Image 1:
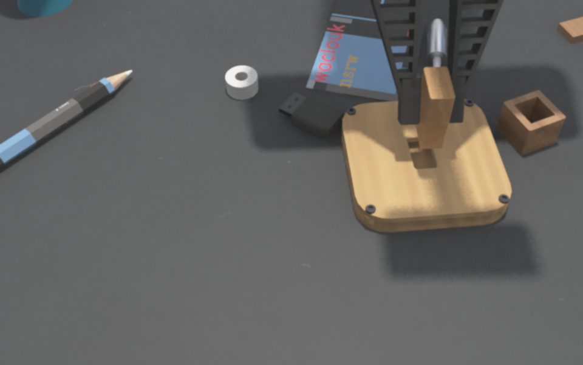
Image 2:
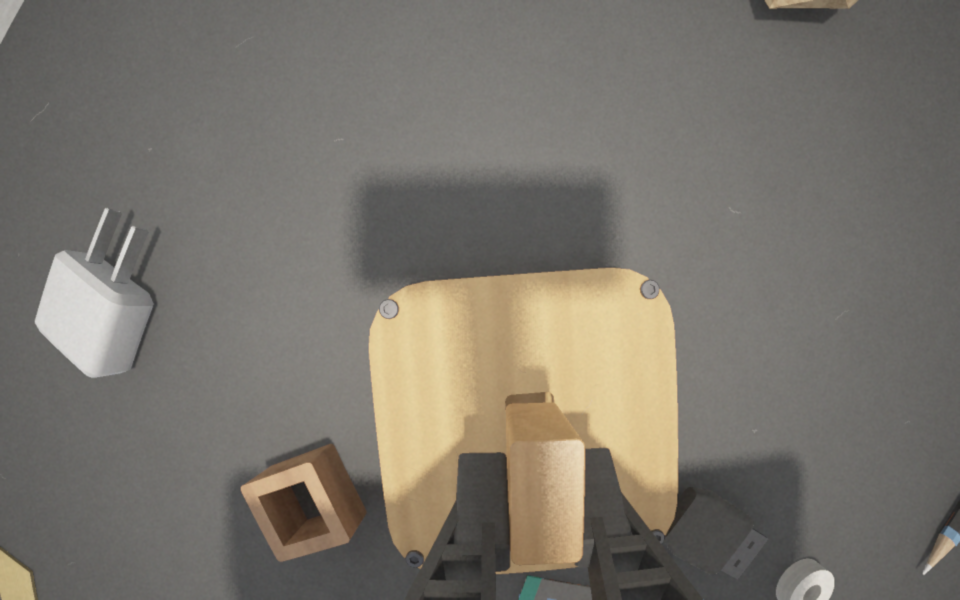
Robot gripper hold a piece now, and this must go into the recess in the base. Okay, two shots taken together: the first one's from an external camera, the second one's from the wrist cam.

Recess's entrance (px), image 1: (422, 152)
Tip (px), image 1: (428, 132)
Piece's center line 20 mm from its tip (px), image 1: (435, 101)
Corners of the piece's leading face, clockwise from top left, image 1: (413, 117), (436, 117), (443, 148), (420, 149)
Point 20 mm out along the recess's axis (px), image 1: (427, 122)
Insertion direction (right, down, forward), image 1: [0.02, 0.64, 0.77]
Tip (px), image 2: (532, 449)
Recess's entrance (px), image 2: (531, 435)
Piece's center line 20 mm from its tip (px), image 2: (541, 481)
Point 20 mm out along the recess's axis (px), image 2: (539, 462)
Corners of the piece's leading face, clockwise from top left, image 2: (505, 403), (557, 402), (557, 493), (507, 495)
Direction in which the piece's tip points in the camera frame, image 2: [0.03, 0.04, 1.00]
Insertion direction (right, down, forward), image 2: [0.03, 0.02, 1.00]
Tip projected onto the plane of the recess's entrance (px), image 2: (527, 432)
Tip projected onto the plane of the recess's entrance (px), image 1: (424, 153)
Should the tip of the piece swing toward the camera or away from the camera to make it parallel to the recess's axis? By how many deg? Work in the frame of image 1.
Toward, 1.2 degrees
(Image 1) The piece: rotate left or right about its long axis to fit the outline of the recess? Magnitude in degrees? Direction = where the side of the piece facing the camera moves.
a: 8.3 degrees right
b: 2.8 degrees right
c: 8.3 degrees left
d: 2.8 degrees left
b
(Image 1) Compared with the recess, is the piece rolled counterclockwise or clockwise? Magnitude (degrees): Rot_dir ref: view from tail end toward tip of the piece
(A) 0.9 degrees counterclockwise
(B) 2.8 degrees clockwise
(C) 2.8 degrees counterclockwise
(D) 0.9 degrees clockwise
B
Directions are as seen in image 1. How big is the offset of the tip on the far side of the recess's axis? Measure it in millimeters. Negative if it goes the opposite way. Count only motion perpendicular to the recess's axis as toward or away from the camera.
-0.4
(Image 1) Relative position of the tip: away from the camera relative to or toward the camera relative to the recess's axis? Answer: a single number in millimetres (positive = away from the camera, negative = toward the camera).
-0.4
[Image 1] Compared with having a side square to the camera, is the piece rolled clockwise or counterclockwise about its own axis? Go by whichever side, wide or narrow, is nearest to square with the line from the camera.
Counterclockwise
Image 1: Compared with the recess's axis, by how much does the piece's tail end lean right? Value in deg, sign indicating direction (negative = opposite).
0.6
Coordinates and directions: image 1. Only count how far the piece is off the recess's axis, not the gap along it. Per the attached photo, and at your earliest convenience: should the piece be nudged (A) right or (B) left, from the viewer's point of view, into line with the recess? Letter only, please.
B
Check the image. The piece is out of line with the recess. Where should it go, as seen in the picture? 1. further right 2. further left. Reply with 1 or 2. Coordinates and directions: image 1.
2
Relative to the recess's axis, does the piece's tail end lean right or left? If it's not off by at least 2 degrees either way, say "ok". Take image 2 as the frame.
ok
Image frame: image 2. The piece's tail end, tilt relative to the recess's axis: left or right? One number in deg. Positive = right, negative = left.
-0.3
